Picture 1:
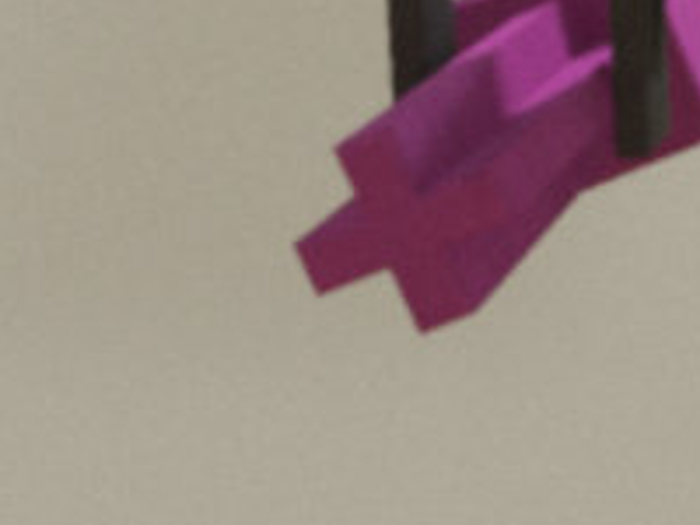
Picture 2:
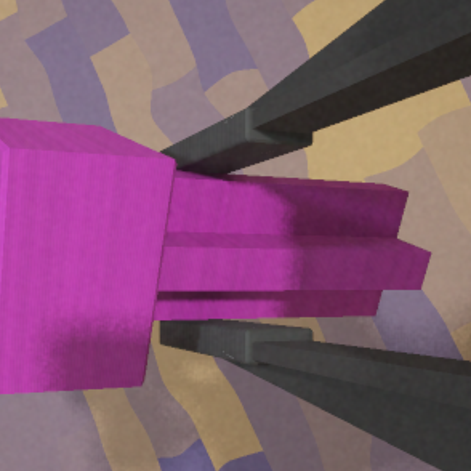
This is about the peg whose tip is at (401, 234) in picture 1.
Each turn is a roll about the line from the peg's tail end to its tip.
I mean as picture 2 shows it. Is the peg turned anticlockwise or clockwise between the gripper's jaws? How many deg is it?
clockwise, 20°
